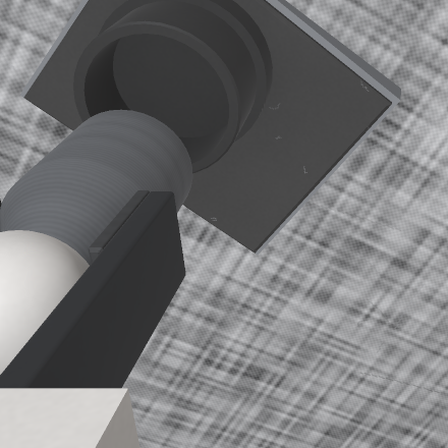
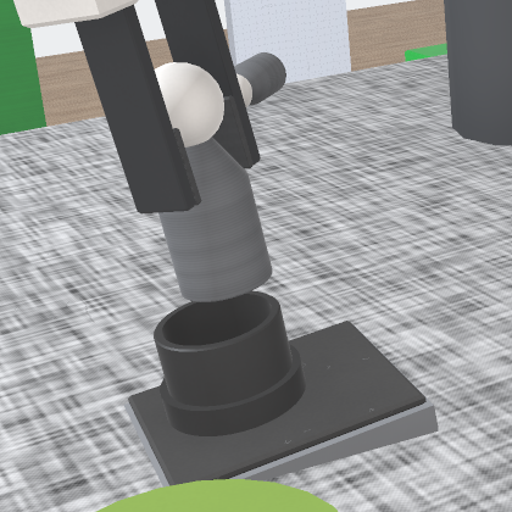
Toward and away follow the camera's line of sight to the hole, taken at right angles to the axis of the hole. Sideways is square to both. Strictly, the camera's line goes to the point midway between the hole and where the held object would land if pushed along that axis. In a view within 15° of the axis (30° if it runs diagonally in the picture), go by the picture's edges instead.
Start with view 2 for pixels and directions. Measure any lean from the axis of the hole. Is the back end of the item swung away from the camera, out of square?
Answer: Yes
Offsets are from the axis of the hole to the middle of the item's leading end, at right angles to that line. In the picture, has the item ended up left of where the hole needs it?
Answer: No
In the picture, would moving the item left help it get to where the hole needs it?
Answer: Yes
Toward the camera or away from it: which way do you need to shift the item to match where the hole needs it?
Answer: Away
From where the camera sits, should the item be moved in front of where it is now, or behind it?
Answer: behind
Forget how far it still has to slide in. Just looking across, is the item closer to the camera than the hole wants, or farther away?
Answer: closer
